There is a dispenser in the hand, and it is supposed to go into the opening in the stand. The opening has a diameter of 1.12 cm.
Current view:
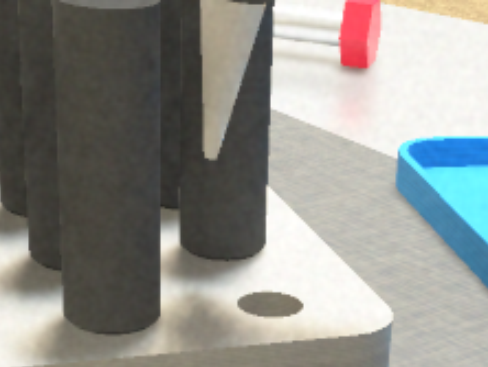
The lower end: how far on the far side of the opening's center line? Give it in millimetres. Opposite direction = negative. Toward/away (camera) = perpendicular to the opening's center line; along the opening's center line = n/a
8.3
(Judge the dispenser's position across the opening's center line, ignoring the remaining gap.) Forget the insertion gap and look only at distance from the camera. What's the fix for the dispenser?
Move it toward the camera.
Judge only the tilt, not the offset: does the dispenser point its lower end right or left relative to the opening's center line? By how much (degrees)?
7° left
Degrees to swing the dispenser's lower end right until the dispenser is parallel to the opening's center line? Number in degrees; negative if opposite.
7
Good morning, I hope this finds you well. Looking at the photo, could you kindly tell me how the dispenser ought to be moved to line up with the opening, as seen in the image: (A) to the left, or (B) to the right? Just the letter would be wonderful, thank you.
B
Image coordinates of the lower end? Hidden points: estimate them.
(210, 156)
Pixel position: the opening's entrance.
(270, 304)
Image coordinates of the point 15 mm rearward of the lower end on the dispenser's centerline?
(223, 67)
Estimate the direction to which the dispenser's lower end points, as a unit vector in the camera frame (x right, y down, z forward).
[-0.20, 0.80, 0.56]
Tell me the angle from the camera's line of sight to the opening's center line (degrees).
67
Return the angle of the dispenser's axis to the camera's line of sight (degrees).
68
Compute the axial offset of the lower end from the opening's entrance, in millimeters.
22.1
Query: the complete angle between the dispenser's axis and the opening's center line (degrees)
8
